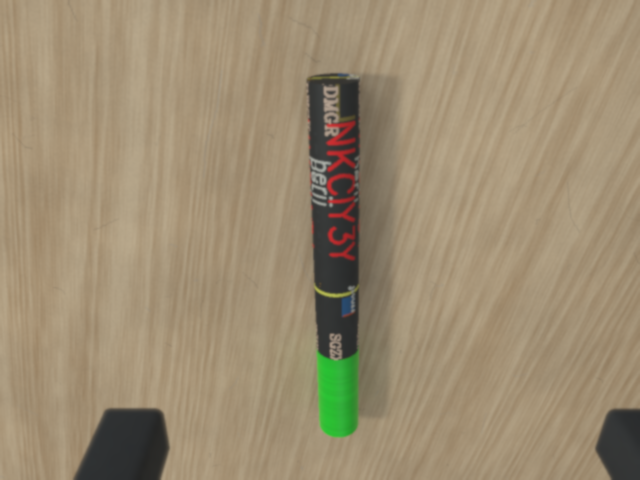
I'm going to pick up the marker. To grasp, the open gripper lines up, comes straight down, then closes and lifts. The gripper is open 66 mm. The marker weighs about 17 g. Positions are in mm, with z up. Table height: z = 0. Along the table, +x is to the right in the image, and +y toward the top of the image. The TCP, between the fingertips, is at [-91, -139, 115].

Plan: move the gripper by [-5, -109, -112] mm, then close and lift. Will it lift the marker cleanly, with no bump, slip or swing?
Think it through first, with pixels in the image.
Open fingertips: [252, 410] and [408, 411]
Their height above the table: 3 mm
Way in: clear.
The fingers overlap it by 13 mm from their tips.
Width at the pads: 15 mm
Once gripped, the pads press on it head-on.
Weight: about 17 g
Center of mass: [336, 280], 69 mm horizontally from the middle of where it's gripped
The pads can hold that.
Answer: Yes

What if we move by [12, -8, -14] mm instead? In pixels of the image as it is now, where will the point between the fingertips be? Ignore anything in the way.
[438, 398]

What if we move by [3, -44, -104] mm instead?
[354, 292]

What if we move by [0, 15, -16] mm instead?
[378, 287]
